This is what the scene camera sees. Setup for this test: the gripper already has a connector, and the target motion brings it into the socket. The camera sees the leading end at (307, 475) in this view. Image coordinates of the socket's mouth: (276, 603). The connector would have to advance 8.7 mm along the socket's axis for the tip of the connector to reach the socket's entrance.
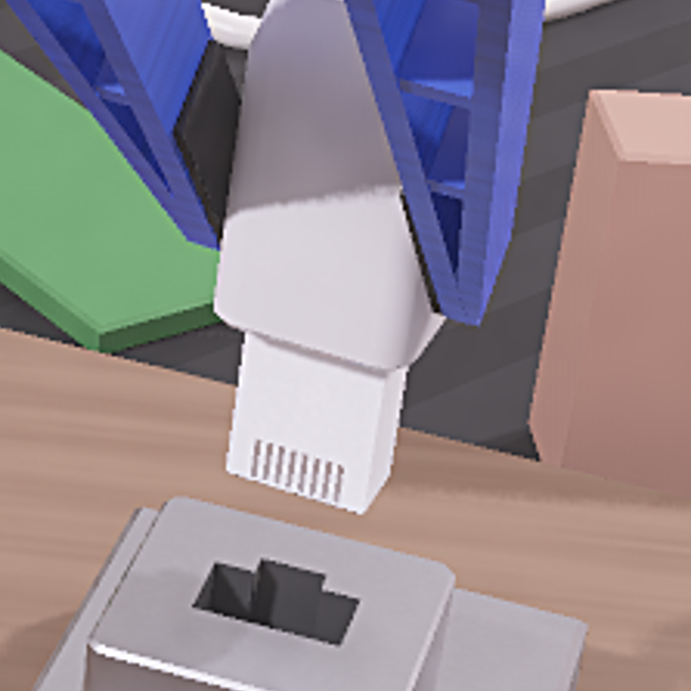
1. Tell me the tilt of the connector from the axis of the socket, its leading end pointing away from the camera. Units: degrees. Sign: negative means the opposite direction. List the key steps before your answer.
If it were straight, the connector would be seen about 59° from end-on
It's seen about 59° from end-on
Its upper end leans 59 - 59 = 0°
So: 0
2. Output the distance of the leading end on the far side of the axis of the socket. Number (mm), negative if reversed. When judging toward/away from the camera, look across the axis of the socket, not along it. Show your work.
Leading end at (307, 475), socket at (276, 603)
Gap along the axis ≈ 8.7 mm
Pushed straight in, it lands at (293, 567)
Its miss has a component of 38.6 px further from the camera
Scale that way ≈ 6.89 px/mm
Offset = 38.6 / 6.89 = 5.6 mm
So: 5.6
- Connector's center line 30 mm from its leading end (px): (359, 141)
